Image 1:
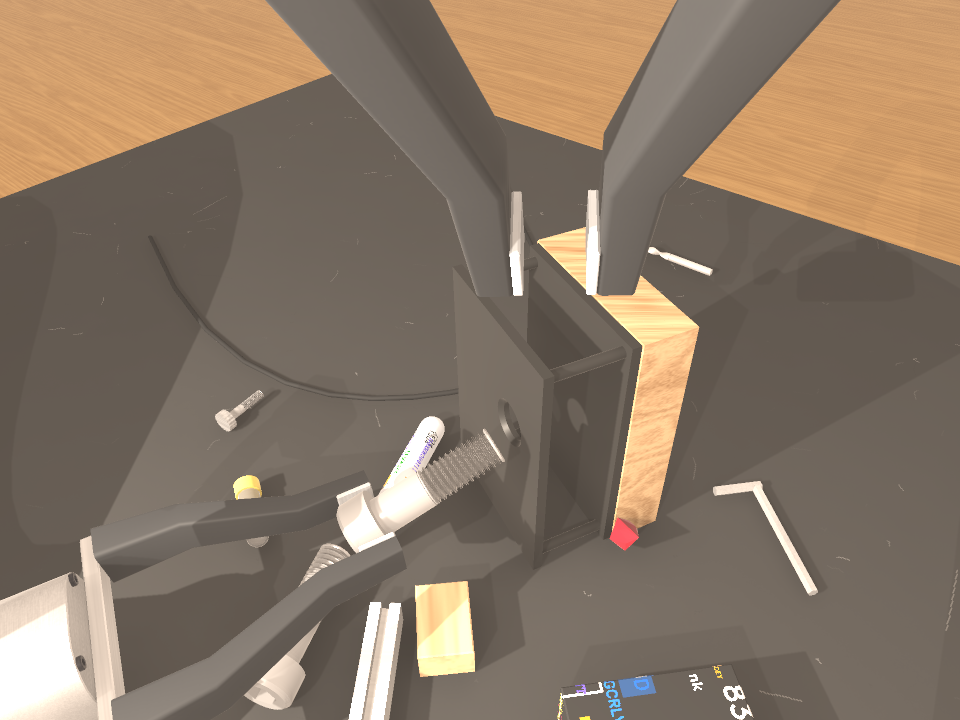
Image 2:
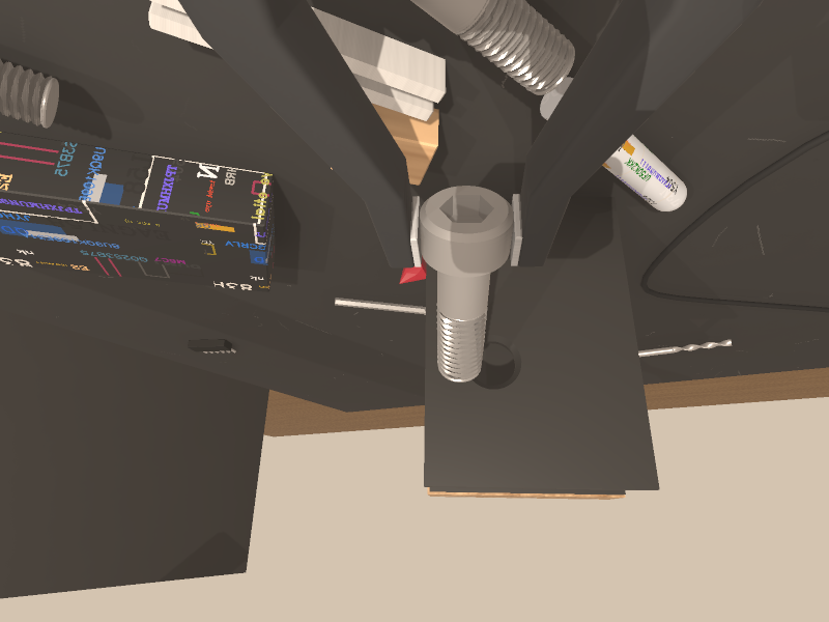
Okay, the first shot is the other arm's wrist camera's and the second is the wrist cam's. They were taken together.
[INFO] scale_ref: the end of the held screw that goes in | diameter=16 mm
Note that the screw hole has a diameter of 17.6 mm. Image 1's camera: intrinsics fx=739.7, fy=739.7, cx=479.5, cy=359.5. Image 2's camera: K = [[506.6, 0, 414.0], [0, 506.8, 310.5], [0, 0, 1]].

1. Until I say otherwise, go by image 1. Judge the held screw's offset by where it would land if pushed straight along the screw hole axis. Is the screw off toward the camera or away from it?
toward

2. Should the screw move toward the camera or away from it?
away

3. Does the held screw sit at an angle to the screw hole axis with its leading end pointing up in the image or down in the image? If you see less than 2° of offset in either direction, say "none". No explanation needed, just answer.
up

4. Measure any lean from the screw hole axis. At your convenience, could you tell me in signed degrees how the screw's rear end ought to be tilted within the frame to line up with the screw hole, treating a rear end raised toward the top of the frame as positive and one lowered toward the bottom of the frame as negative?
+12°

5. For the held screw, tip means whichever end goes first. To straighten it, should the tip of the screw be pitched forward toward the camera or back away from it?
The tip should be pitched back away from the camera.

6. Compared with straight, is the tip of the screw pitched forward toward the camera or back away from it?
The tip is pitched forward toward the camera.
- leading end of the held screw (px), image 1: [495, 444]
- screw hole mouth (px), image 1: [509, 422]
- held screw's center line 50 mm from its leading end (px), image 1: [388, 512]
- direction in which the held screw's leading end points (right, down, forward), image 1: [0.85, -0.53, 0.03]
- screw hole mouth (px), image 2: [492, 361]
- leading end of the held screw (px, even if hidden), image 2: [459, 365]
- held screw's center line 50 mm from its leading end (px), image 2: [464, 257]
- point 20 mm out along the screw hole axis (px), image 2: [496, 345]
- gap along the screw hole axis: 12.7 mm
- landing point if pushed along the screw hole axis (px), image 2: [459, 374]
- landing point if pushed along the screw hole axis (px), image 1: [523, 434]

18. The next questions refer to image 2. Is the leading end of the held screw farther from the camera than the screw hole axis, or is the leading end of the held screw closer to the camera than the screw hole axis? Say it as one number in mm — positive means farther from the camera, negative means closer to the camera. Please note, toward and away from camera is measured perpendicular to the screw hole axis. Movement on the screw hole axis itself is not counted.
-7.0

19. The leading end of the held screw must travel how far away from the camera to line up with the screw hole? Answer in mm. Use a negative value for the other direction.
7.0
